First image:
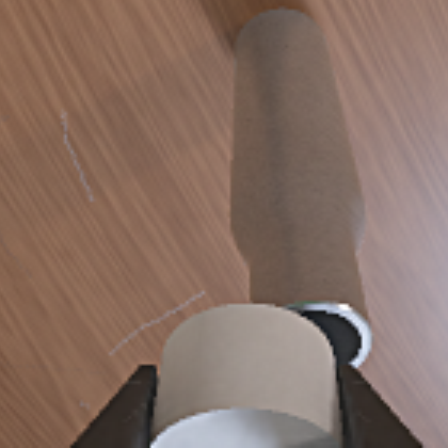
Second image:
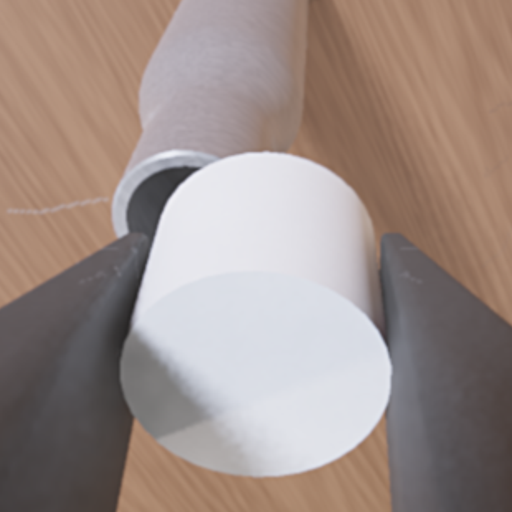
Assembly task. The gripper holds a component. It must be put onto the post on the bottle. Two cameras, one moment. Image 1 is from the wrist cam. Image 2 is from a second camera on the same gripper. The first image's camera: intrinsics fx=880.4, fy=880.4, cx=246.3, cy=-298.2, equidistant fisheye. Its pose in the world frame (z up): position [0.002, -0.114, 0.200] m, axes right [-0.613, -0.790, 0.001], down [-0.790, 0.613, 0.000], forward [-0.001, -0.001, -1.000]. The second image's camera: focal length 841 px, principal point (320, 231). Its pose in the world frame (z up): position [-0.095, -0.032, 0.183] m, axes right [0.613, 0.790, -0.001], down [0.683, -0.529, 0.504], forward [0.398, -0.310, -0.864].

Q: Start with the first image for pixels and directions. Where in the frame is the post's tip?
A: (311, 346)
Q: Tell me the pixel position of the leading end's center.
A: (247, 363)
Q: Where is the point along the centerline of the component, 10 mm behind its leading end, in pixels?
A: (246, 414)
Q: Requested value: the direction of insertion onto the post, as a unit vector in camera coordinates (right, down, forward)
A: [0.00, 0.00, 1.00]
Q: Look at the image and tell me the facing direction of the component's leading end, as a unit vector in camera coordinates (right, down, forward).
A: [0.01, 0.02, 1.00]
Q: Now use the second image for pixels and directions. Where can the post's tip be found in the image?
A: (189, 222)
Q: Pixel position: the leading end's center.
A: (267, 248)
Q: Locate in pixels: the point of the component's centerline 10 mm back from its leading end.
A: (262, 308)
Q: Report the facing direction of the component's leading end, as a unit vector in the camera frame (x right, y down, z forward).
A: [-0.01, -0.52, 0.85]
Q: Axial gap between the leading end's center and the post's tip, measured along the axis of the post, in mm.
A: 4.1 mm
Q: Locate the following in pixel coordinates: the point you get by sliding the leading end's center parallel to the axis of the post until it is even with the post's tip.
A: (269, 228)
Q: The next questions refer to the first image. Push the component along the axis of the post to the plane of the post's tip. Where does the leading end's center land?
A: (247, 343)
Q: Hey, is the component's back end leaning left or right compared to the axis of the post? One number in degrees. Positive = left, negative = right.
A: 1
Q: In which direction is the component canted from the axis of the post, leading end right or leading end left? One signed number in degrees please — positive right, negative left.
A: 1
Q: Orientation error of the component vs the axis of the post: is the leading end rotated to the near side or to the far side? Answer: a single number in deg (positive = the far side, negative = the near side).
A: 1
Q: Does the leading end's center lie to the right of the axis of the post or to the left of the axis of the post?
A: left
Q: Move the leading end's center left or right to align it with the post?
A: right
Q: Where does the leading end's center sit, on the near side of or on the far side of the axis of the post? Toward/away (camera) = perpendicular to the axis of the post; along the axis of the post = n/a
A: near side
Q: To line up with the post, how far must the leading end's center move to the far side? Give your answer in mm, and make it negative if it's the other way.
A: 1.1
